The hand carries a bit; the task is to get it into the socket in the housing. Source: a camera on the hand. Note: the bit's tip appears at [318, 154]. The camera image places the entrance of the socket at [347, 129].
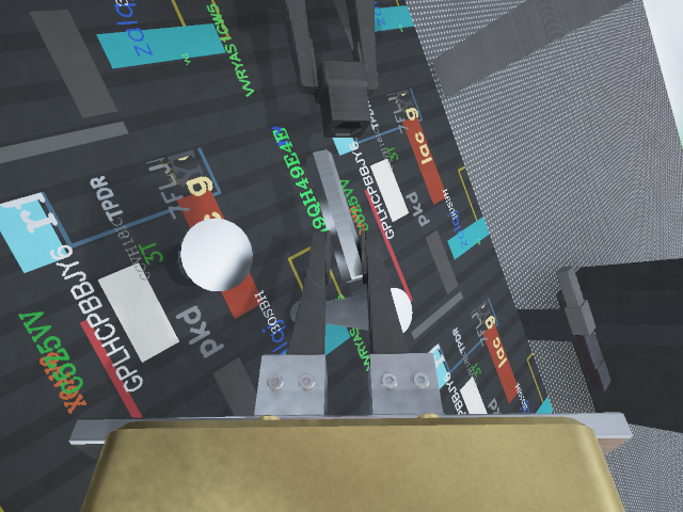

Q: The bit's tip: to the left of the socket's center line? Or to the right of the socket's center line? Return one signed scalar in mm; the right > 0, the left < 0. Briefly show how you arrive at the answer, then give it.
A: Leading end at [318, 154], socket at [347, 129]
Gap along the axis ≈ 8.1 mm
Pushed straight in, it lands at [315, 134]
Its miss has a component of 31.9 px to the left
Scale that way ≈ 2.69 px/mm
Offset = 31.9 / 2.69 = 11.9 mm
=> -11.9
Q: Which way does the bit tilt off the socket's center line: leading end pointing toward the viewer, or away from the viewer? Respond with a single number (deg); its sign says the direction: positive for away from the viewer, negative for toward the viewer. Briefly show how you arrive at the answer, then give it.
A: If it were straight, the bit would be seen about 67° from end-on
It's seen about 67° from end-on
Its rear end leans 67 - 67 = 0°
=> 0
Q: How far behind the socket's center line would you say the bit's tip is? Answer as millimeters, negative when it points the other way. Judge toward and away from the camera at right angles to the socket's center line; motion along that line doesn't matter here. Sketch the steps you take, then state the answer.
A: Leading end at [318, 154], socket at [347, 129]
Gap along the axis ≈ 8.1 mm
Pushed straight in, it lands at [315, 134]
Its miss has a component of 0.5 px away from the viewer
Scale that way ≈ 1.22 px/mm
Offset = 0.5 / 1.22 = 0.4 mm
=> 0.4
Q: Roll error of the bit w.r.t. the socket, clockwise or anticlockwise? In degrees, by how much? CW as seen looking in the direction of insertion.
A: anticlockwise, 10°
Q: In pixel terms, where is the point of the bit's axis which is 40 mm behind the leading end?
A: [349, 256]
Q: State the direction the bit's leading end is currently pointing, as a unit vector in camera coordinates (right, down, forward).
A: [-0.29, -0.95, 0.15]
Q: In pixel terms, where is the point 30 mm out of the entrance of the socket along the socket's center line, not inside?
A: [358, 206]
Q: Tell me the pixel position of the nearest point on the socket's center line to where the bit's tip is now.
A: [350, 149]
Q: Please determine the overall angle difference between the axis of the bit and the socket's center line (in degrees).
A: 9°
